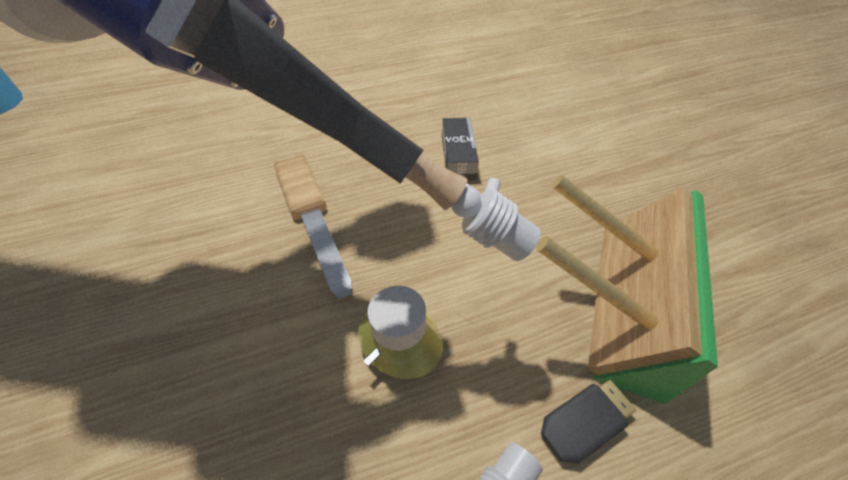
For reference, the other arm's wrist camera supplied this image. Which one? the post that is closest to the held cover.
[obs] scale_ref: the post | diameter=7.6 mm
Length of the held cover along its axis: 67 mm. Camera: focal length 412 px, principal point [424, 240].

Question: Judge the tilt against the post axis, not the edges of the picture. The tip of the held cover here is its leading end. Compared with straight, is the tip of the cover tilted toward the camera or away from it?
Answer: The tip is tilted 3° away from the camera.

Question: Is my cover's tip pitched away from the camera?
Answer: Yes.

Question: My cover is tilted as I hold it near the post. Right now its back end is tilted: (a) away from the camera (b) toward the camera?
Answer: b

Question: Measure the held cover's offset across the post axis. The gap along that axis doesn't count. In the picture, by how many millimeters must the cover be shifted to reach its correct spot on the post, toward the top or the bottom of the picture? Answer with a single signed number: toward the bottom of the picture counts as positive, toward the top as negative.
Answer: -4.1 mm

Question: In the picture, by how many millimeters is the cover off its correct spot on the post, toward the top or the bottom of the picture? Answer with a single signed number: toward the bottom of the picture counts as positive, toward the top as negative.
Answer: +4.1 mm

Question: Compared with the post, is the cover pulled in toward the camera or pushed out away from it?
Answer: Pulled in

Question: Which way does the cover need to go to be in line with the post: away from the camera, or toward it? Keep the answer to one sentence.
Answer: It needs to go away from the camera.
